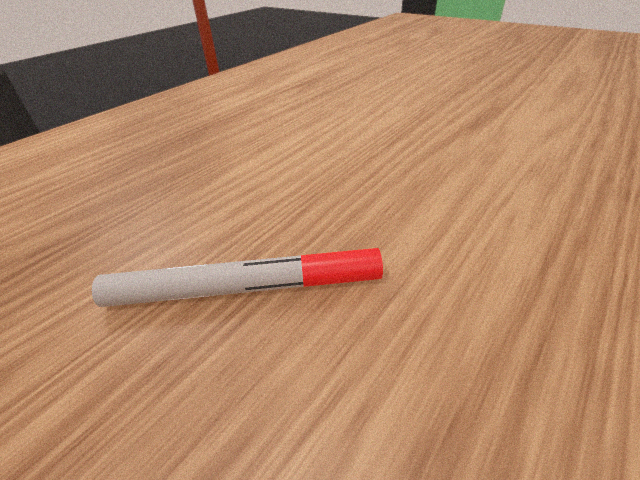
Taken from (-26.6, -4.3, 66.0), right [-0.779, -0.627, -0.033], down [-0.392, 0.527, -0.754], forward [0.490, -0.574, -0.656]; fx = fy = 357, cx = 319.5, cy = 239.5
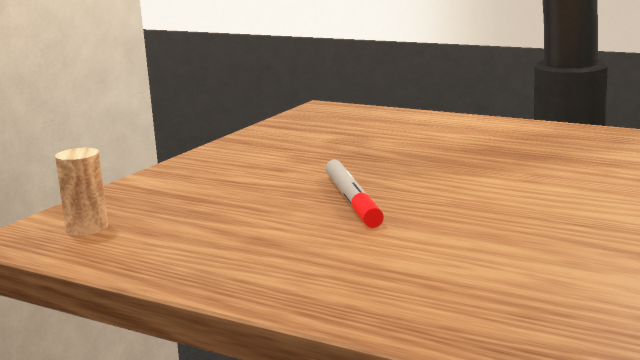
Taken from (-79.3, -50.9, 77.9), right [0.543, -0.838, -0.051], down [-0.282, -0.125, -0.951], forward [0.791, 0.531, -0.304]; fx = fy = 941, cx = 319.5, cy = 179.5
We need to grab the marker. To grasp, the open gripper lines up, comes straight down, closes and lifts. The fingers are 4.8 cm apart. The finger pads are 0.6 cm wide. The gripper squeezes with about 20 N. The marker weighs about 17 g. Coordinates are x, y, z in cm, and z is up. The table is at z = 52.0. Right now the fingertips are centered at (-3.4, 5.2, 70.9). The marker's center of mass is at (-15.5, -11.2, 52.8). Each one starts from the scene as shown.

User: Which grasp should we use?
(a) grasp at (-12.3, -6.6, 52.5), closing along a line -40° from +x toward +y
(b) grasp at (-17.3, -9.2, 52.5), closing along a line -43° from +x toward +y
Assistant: (a)

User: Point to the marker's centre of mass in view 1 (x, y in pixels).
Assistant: (243, 276)

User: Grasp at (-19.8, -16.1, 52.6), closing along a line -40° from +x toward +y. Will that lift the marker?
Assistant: Yes.

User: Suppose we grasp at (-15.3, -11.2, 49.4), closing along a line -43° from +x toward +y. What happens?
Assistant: A finger hits the table on the way in.

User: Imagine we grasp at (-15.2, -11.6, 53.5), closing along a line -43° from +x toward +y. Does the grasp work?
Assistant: No.

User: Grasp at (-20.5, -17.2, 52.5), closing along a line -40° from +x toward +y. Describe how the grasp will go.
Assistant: The fingers miss it, and close on air.

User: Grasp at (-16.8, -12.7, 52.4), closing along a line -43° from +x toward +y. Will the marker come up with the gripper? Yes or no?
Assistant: Yes

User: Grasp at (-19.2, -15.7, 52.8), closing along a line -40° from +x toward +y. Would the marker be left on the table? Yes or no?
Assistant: No

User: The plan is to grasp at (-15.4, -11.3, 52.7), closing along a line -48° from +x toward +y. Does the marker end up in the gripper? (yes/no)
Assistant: yes
